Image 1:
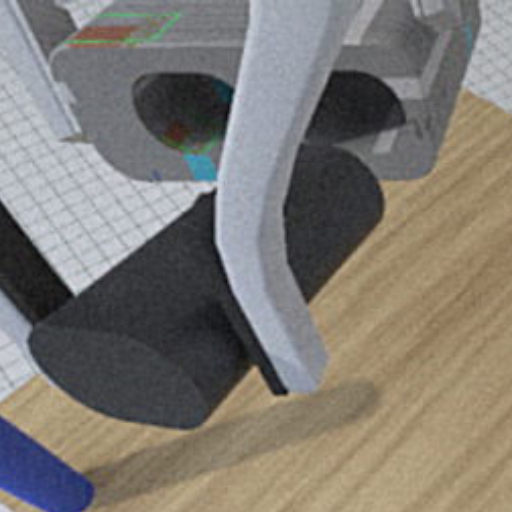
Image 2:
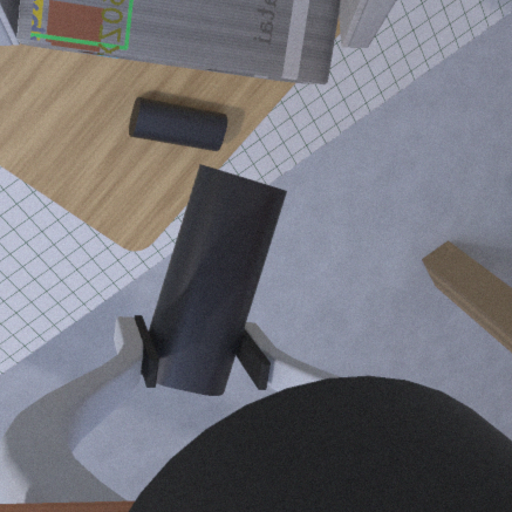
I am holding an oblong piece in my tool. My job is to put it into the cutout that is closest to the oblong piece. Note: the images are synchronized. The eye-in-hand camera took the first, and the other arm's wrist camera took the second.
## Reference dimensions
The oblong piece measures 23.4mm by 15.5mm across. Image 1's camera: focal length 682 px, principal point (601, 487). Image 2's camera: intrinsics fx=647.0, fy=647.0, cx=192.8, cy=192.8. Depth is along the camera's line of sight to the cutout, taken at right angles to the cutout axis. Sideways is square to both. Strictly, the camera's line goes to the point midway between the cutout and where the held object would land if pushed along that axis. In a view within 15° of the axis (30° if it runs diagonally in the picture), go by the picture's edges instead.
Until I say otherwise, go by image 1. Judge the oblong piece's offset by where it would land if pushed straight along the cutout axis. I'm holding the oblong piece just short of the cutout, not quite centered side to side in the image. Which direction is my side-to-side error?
Rightward.
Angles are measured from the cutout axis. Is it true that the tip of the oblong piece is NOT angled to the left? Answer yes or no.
yes
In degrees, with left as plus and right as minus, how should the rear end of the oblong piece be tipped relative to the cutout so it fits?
-11°
